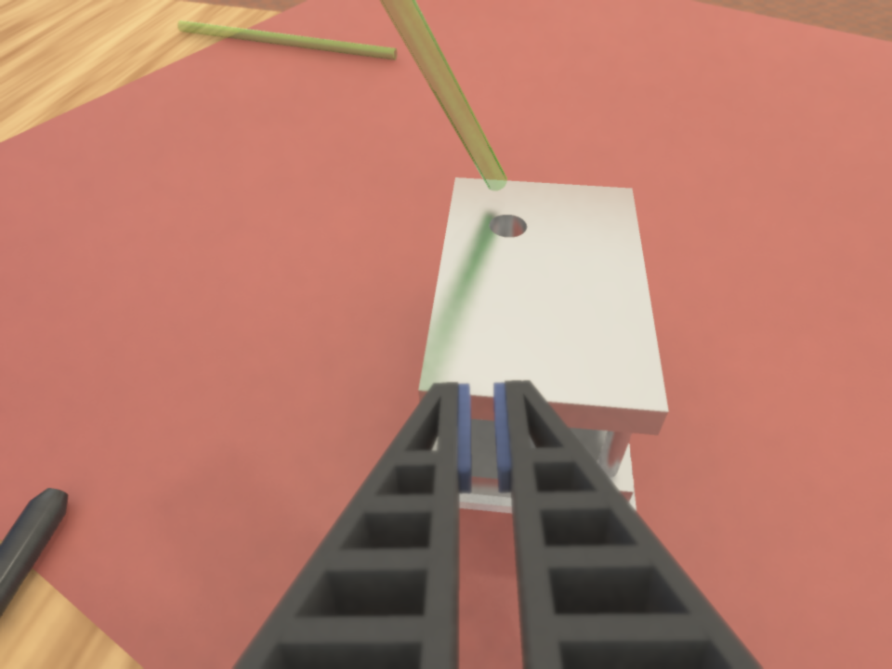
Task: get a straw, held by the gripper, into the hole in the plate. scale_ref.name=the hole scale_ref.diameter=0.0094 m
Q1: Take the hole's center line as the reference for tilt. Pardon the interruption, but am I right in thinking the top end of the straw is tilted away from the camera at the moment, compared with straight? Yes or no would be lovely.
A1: No
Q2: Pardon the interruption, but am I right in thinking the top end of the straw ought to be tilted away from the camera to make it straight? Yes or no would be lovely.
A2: Yes
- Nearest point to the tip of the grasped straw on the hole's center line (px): (509,208)
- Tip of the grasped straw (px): (497,181)
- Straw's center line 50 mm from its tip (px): (416,35)
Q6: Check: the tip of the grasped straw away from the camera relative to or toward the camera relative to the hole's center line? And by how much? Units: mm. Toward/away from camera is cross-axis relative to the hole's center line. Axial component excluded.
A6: Away, 11 mm
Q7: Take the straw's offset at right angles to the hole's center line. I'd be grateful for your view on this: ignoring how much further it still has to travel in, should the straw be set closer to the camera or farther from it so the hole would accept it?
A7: closer
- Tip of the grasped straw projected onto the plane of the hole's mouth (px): (495,199)
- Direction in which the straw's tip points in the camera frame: [0.37, 0.34, 0.87]
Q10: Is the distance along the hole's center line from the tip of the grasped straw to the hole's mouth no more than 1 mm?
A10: No
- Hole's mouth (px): (508,225)
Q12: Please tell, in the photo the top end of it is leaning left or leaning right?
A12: left
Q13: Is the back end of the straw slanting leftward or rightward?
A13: It slants leftward.
